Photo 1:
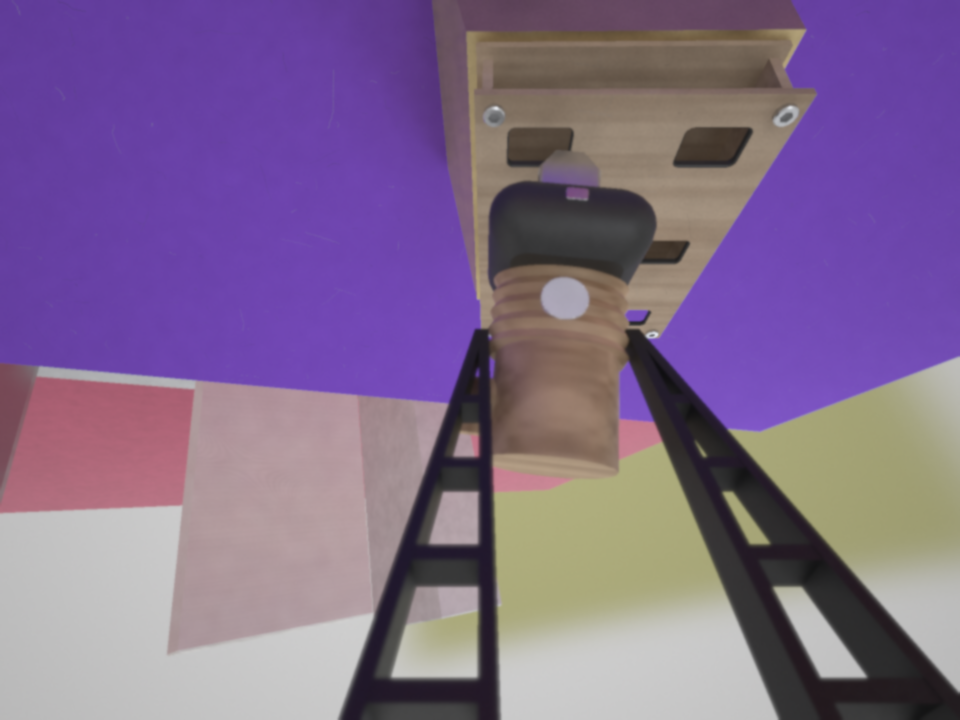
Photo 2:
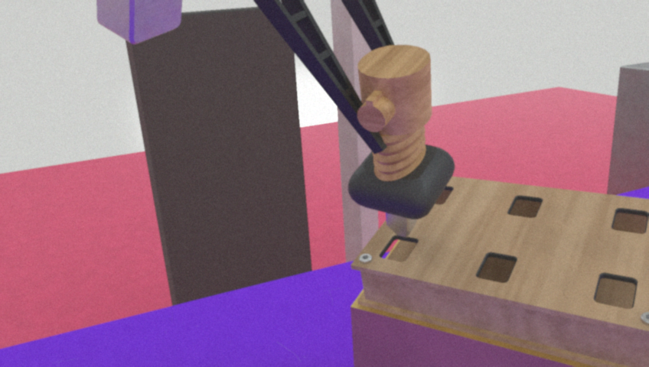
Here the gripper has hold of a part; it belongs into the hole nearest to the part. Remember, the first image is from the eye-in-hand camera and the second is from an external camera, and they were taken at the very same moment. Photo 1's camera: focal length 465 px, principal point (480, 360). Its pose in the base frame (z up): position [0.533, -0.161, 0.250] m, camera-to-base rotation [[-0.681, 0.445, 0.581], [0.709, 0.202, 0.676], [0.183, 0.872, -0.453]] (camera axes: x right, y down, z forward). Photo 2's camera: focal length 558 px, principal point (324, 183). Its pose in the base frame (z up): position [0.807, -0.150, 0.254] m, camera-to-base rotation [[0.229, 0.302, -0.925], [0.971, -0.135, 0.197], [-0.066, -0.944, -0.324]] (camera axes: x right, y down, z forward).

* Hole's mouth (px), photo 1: (539, 148)
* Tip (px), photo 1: (568, 158)
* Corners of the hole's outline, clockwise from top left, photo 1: (509, 129), (573, 128), (566, 166), (507, 166)
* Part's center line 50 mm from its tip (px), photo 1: (559, 308)
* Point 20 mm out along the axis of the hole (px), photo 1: (541, 196)
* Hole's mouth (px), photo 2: (399, 247)
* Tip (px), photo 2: (405, 230)
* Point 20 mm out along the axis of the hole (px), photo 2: (394, 213)
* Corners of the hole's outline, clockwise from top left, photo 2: (394, 235), (418, 239), (403, 261), (378, 256)
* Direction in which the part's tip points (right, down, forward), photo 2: [0.14, 0.79, 0.59]
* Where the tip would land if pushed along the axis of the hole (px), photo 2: (406, 238)
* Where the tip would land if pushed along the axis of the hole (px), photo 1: (567, 148)
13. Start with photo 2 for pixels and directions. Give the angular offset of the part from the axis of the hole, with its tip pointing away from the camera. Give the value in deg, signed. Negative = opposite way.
+7.6
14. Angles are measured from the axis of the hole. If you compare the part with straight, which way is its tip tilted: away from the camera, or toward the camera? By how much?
Away from the camera, 7.6 degrees
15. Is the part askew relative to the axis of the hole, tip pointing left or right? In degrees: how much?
Left, 2.4°
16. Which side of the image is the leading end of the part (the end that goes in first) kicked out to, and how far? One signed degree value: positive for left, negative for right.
2.4°
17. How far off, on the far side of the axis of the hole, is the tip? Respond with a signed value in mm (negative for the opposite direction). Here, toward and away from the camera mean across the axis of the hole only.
+7.6
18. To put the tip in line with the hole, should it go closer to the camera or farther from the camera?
Closer
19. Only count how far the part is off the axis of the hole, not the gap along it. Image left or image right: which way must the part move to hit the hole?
Image left
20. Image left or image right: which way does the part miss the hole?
Image right
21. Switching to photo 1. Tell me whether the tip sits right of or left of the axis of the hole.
Right
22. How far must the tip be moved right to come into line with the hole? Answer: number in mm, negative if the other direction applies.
-8.4
